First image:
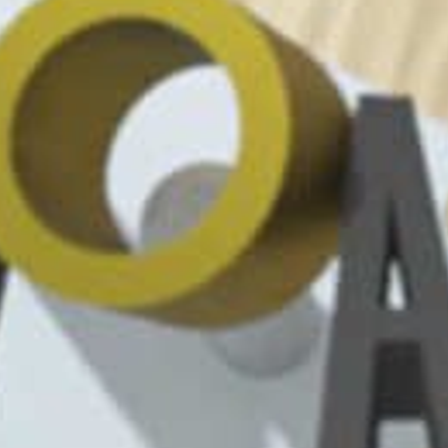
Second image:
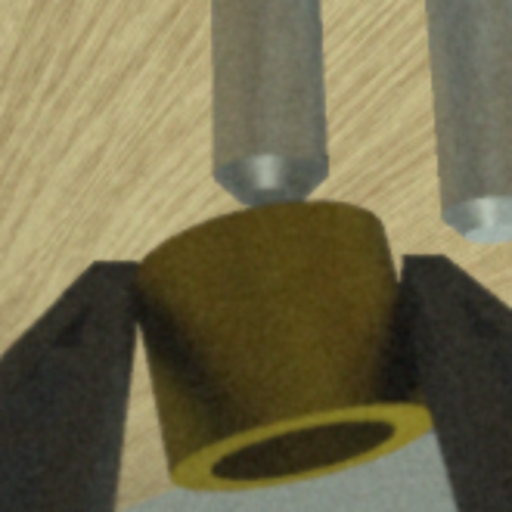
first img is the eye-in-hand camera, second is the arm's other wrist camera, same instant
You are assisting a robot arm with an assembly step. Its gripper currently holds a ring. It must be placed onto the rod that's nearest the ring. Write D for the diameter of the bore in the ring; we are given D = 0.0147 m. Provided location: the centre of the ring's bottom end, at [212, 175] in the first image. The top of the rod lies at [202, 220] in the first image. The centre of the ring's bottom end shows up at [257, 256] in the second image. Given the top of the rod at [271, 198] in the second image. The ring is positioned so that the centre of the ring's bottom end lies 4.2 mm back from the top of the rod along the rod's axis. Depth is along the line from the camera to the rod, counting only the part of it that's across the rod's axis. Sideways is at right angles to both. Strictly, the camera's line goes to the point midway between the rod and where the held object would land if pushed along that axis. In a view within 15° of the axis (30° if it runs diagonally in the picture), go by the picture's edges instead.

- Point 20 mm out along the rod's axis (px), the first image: [155, 143]
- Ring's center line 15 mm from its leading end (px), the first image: [131, 138]
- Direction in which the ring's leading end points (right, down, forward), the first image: [0.21, 0.15, 0.97]
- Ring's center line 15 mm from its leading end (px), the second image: [299, 432]
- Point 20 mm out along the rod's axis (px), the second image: [278, 446]
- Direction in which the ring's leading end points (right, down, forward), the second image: [-0.20, -0.88, 0.43]
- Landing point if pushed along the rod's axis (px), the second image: [256, 207]
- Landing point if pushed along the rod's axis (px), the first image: [220, 190]
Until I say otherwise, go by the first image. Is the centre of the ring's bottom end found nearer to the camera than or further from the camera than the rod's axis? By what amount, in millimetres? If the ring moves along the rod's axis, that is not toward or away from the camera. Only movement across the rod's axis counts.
Further, 1.2 mm
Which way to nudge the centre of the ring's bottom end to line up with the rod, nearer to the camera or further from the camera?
Nearer
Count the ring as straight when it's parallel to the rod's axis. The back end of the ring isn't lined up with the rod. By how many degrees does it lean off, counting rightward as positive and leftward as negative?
-12°
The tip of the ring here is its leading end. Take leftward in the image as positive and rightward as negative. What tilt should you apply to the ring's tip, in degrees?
12°
